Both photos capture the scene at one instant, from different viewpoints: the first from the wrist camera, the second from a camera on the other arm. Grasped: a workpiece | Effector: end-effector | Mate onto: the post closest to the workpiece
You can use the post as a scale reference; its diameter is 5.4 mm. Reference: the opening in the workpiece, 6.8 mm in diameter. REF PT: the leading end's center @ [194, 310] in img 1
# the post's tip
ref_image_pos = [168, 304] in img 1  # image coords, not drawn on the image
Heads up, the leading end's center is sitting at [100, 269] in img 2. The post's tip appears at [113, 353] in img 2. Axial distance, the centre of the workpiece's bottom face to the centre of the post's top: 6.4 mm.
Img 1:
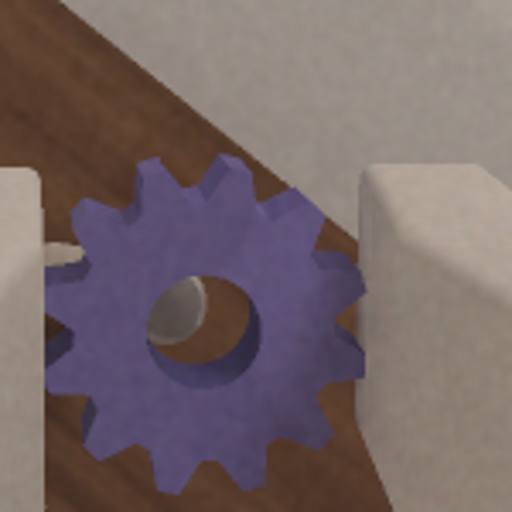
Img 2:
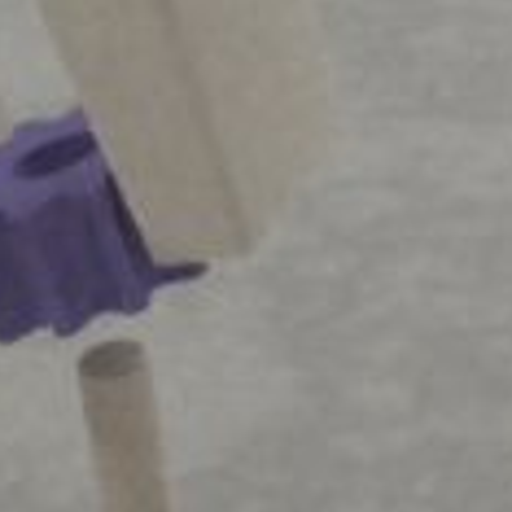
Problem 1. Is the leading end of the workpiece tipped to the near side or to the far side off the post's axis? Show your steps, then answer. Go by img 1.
Leading end at [194, 310]
10 mm back along its center line: [205, 335]
If it were straight, that would be at [239, 320]
The difference has a component of 28.4 px to the near side
At about 16.41 px/mm, that's 28.4 / 16.41 = 1.7 mm
Its tail end leans asin(1.7 / 10) = 10° that way, so its leading end points to the far side
=> far side
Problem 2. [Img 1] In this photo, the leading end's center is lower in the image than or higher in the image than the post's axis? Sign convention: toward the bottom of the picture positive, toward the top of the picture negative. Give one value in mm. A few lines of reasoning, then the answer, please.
Leading end at [194, 310], post at [168, 304]
Gap along the axis ≈ 6.4 mm
Pushed straight on, it lands at [168, 304]
Its miss has a component of 0.2 px toward the bottom of the picture
Scale that way ≈ 15.44 px/mm
Offset = 0.2 / 15.44 = 0.0 mm
=> 0.0
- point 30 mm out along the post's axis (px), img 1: [310, 337]
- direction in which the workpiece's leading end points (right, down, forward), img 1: [0.02, -0.11, 0.99]
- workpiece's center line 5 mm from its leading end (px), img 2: [75, 205]
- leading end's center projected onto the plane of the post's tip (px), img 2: [113, 353]
